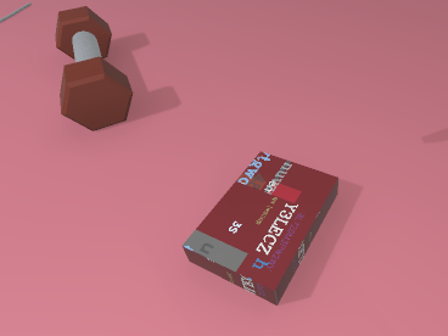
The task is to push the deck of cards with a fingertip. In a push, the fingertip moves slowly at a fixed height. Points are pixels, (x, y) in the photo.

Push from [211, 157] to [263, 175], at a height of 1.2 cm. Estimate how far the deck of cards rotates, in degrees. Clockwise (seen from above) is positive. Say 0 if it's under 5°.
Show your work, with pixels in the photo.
In the photo, it goes mostly right.
The center of mass is at [267, 217].
The push's line passes above the center of mass.
Pushing right, above the center of mass, turns it clockwise.
Answer: 14
